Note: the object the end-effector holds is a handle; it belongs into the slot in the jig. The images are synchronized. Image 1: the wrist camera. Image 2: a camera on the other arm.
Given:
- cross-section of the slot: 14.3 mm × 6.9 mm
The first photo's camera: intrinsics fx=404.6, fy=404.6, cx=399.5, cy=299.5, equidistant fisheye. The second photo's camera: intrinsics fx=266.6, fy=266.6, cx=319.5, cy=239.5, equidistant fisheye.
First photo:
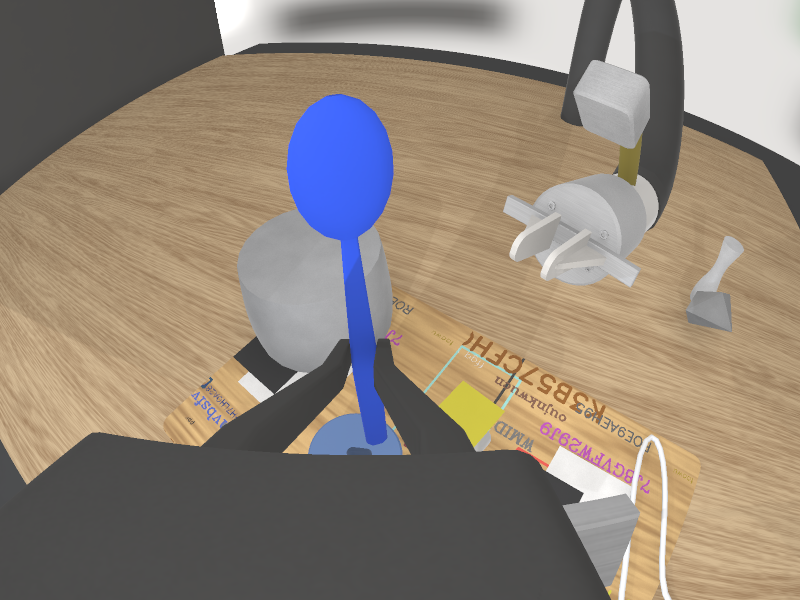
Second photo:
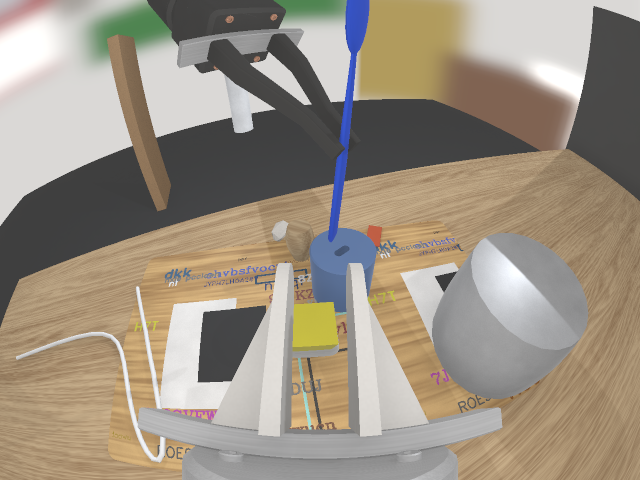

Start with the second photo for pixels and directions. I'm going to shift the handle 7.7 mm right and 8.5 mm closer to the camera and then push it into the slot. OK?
No. That move goes the wrong way. Swing the handle's top 5° left and 4° farther from the camera, pivoting on its lower end. Twist it 23° clockwise, as seen from its top. Move the handle 7.7 mm right and 8.5 mm farther from the camera. Then slide it straight in.

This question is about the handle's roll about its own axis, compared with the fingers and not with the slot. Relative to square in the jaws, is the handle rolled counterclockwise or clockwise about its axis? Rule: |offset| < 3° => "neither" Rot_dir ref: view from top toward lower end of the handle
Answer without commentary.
Counterclockwise

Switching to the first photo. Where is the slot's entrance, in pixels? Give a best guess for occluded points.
(359, 453)

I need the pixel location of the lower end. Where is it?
(377, 442)

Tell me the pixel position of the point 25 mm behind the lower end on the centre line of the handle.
(373, 418)

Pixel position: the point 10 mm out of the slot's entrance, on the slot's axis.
(357, 447)

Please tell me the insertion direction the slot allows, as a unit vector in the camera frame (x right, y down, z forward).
[0.02, 0.66, 0.75]

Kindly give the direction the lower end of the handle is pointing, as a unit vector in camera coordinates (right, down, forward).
[0.02, 0.73, 0.68]

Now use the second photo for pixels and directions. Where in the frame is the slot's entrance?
(342, 250)

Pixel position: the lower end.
(332, 239)

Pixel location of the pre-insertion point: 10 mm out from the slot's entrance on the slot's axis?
(342, 241)

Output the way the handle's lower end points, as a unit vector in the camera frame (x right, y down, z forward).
[-0.06, 0.70, 0.71]

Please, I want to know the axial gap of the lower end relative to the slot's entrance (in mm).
19.4

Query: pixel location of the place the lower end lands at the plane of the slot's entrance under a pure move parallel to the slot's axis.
(331, 258)

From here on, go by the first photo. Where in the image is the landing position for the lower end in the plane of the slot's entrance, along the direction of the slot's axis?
(379, 454)

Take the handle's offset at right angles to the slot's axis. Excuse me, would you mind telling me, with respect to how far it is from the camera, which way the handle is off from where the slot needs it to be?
Too near the camera

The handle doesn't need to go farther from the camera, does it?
Yes, it does.
